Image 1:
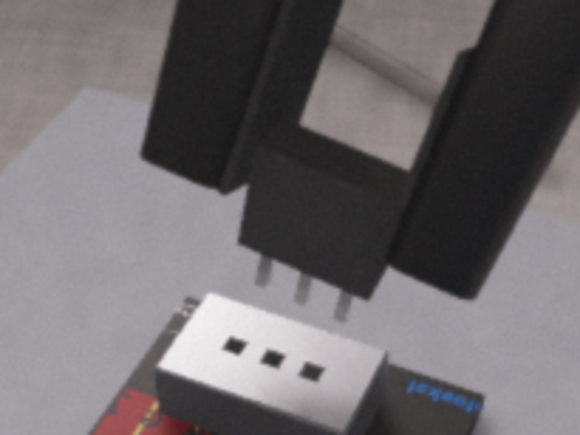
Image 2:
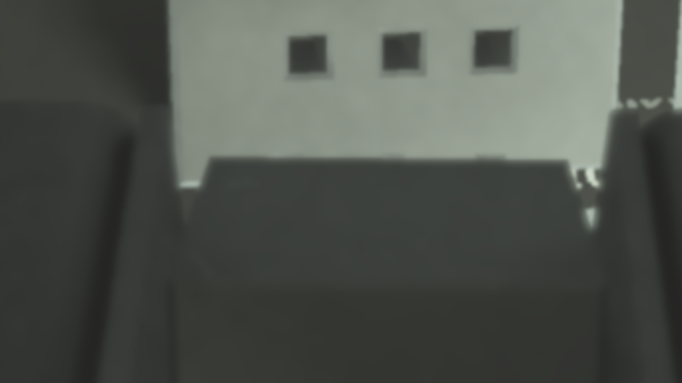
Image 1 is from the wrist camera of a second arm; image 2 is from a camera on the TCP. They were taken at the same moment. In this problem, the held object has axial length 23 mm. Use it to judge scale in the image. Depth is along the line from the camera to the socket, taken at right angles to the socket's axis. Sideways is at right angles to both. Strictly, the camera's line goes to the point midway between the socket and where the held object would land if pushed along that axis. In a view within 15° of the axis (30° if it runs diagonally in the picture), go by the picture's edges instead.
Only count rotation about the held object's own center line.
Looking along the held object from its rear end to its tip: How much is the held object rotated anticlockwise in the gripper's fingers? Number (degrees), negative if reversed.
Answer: 0
